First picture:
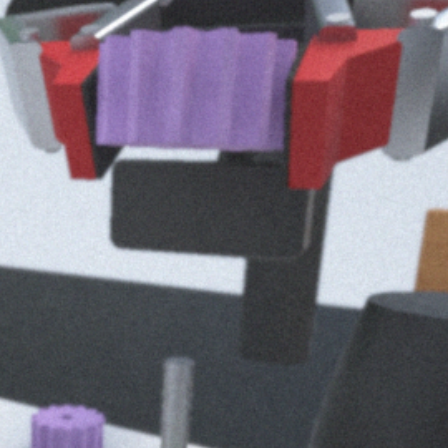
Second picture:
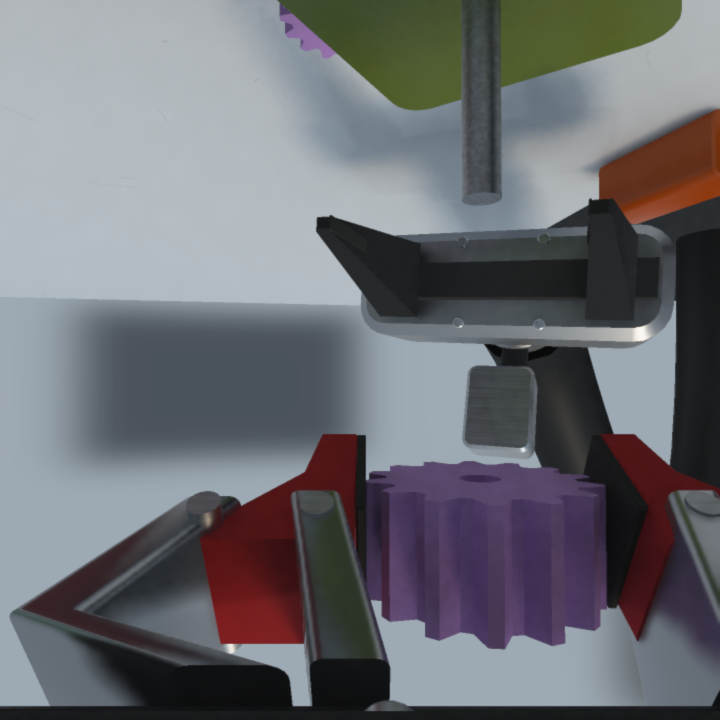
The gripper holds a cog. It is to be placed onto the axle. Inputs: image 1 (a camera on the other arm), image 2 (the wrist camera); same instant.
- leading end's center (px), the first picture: [190, 146]
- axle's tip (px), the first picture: [179, 361]
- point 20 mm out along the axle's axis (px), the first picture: [185, 273]
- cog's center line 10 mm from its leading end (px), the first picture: [194, 94]
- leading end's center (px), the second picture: [479, 478]
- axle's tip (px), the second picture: [481, 199]
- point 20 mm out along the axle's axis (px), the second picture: [482, 320]
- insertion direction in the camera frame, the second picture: [0.00, -1.00, 0.02]
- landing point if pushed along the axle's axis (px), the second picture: [478, 205]
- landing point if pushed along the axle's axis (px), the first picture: [176, 364]
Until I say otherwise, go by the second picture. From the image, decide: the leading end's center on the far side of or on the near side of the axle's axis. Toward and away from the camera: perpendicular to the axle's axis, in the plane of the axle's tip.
far side
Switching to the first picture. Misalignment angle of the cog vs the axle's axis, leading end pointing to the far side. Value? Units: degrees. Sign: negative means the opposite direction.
0.0
